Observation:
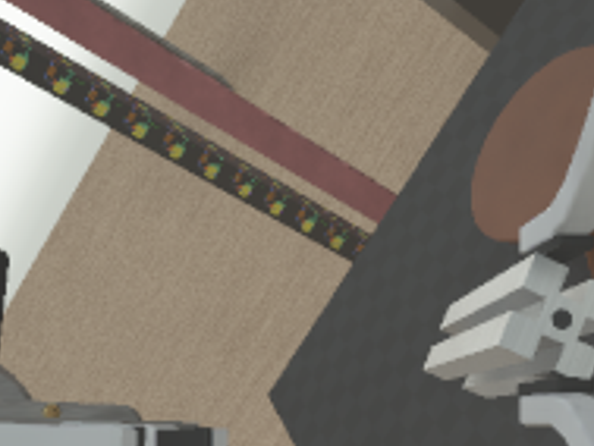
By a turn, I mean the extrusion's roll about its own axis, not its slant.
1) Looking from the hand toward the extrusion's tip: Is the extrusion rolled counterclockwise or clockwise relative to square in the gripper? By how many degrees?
clockwise, 23°
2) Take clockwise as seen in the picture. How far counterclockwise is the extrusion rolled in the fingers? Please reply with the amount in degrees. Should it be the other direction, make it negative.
-23
